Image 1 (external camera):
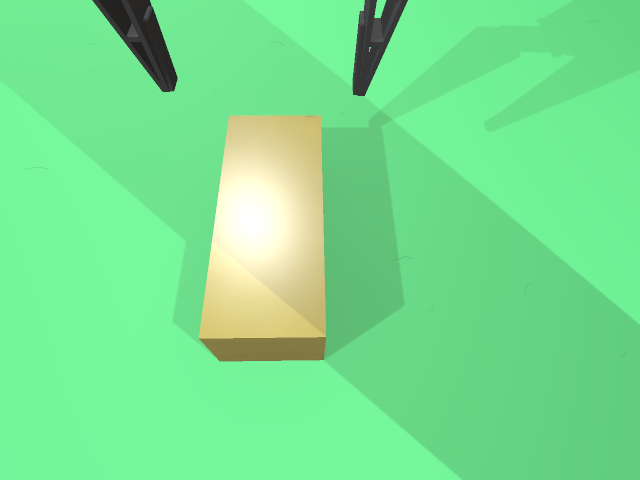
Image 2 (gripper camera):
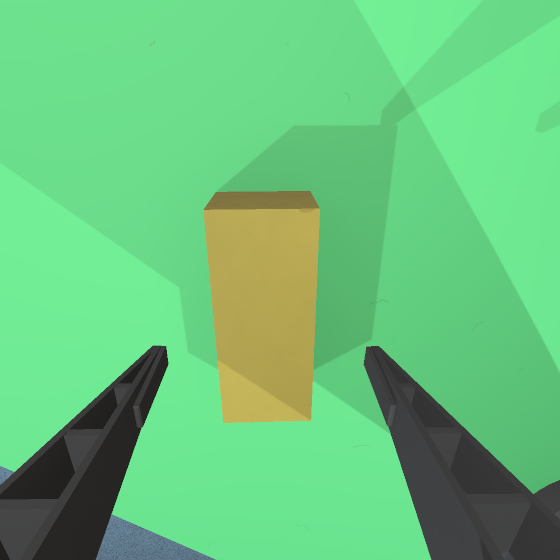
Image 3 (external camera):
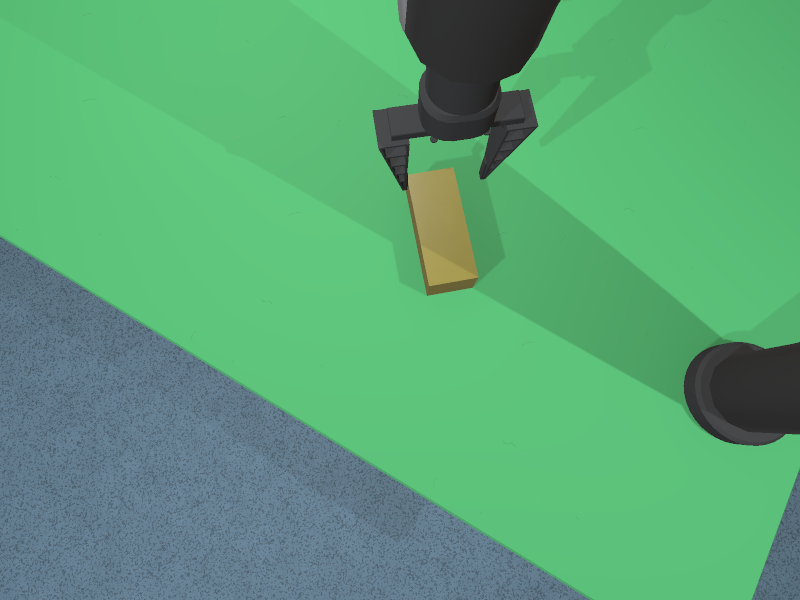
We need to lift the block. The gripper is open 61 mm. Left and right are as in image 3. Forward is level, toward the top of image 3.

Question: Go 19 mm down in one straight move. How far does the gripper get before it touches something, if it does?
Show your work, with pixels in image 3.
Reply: Path of the gripper's tip: (443, 181) to (441, 191)
Height above the table: 82 mm to 63 mm
Nothing is in the way.
Answer: All the way
